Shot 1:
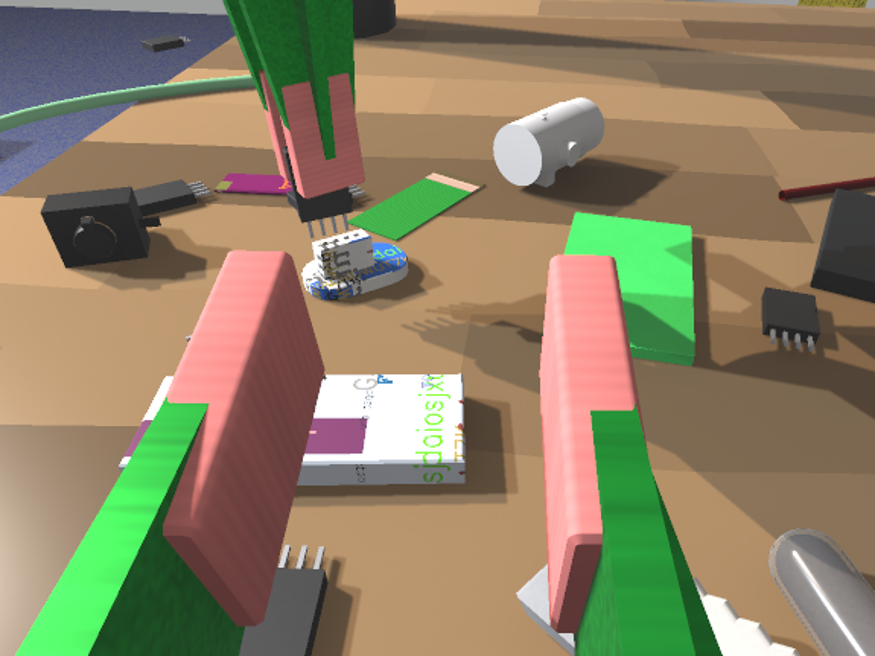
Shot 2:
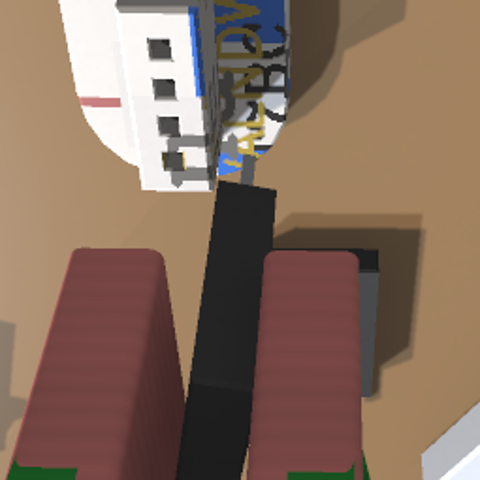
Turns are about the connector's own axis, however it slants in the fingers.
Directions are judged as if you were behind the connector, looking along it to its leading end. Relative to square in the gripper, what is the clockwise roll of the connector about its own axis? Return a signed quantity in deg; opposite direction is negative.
+11
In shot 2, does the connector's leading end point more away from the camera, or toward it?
Away
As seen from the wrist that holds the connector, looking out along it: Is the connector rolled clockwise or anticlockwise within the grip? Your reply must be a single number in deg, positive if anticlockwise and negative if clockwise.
-11
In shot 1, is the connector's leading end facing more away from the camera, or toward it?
Away
